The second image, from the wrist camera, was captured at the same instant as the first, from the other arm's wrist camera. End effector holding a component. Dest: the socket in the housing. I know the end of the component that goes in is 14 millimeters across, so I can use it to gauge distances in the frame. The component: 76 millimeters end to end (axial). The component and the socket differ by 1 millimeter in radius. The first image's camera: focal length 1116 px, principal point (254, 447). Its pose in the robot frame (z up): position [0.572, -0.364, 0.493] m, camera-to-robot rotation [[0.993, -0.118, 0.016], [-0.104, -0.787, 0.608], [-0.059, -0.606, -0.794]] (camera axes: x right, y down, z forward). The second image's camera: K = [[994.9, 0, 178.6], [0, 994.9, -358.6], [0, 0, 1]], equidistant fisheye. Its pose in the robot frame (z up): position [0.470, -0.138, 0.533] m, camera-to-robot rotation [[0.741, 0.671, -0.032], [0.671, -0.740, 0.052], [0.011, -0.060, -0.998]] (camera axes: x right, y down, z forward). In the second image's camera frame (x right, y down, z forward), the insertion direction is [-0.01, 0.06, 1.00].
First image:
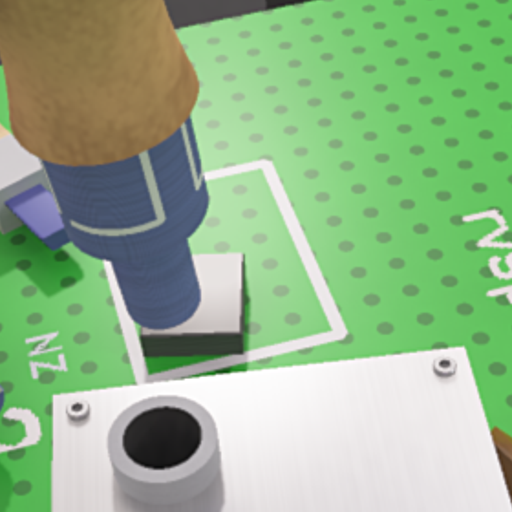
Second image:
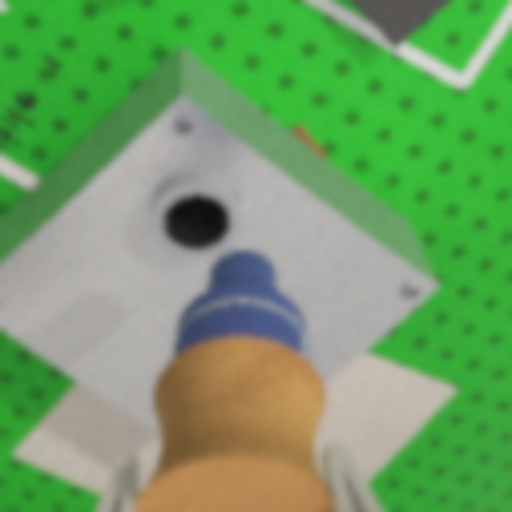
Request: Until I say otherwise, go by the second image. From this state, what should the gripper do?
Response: Tilt the component's tail end 4° to the right and 2° away from the viewer, pivoting on its tip. Move the component 9 mm to the left and 2 mm away from the viewer. Then guide it straight in.

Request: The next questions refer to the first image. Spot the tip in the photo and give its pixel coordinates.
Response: (164, 302)

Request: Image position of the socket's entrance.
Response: (162, 437)

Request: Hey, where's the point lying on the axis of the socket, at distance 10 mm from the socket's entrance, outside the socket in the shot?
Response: (155, 405)

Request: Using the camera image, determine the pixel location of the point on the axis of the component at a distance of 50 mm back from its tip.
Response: (94, 70)

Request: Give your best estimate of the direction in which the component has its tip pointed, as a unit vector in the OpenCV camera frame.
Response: [0.14, 0.57, 0.81]

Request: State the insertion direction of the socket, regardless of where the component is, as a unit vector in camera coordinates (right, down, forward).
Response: [0.06, 0.61, 0.79]

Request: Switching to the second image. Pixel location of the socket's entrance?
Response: (196, 222)

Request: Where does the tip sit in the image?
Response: (242, 275)

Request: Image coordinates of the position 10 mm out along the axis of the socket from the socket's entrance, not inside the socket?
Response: (197, 243)

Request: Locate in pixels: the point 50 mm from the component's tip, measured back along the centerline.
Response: (238, 419)

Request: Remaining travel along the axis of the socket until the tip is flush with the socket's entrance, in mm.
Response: 29 mm

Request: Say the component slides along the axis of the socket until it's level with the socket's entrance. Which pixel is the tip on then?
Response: (234, 211)

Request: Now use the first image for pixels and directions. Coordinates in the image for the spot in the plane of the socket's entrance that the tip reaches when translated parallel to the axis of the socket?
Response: (182, 403)

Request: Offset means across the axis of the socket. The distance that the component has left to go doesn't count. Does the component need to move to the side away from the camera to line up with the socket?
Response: No

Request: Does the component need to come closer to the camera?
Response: Yes.
